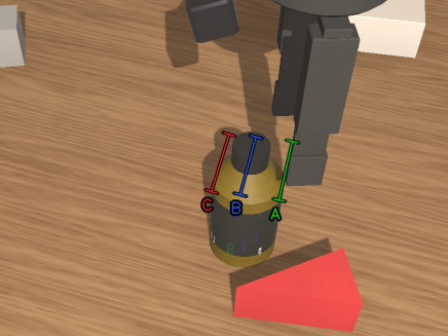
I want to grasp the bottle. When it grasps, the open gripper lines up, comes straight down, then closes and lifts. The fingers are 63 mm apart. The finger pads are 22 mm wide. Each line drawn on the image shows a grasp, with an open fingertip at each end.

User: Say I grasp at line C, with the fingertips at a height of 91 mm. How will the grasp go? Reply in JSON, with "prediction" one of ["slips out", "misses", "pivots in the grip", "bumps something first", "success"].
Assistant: {"prediction": "slips out"}
